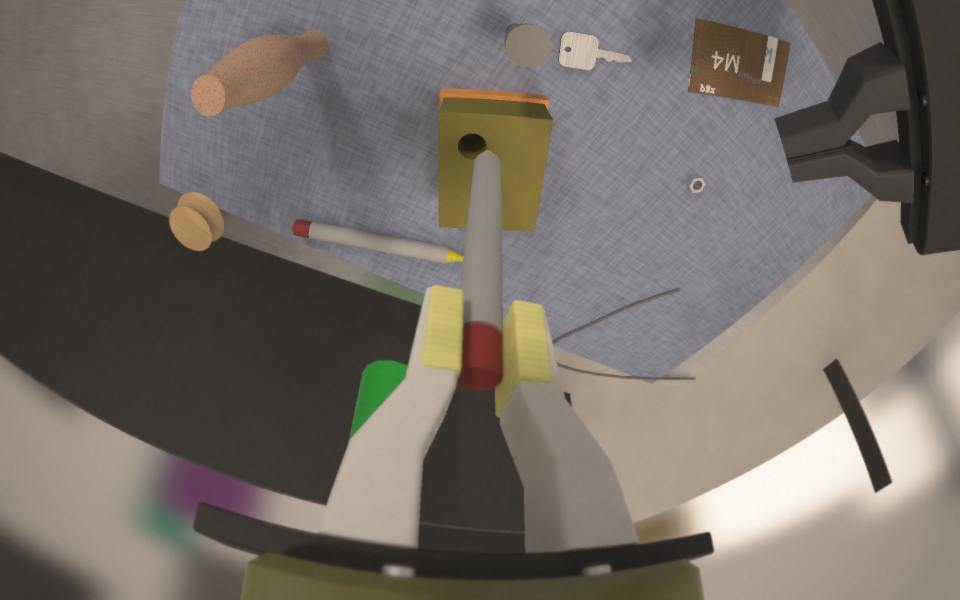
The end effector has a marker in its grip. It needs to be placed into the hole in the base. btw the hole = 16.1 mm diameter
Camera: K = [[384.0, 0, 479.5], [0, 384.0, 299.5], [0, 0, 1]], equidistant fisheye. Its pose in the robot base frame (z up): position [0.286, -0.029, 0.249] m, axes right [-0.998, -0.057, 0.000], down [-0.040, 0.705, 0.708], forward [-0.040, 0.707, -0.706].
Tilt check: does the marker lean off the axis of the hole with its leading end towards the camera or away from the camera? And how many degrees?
0°
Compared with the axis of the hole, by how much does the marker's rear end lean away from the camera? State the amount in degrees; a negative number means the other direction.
0
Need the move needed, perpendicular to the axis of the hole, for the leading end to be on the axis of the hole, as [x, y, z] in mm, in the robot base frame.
[8.9, -0.8, 0.0]
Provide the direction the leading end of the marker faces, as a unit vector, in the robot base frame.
[-0.04, -0.01, -1.00]
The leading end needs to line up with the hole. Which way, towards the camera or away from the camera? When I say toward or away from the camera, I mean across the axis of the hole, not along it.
Towards
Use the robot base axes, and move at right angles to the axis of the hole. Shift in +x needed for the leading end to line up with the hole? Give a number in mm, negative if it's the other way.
8.9
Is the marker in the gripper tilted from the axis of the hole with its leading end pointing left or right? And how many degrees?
Right, 2°
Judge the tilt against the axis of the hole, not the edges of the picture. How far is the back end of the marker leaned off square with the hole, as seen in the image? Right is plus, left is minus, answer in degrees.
-2°
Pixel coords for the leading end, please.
(488, 149)
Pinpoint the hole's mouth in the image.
(472, 146)
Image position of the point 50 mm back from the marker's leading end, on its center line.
(486, 192)
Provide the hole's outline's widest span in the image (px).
29 px
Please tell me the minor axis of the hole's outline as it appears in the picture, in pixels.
26 px
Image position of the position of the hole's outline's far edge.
(472, 159)
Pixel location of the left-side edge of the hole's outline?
(457, 146)
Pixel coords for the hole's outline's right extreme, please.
(486, 146)
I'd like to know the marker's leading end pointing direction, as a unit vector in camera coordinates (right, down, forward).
[0.04, -0.71, 0.70]
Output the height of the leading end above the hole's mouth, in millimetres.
1.5 mm
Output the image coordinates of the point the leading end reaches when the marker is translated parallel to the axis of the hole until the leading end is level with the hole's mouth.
(488, 148)
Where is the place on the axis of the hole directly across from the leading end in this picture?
(472, 147)
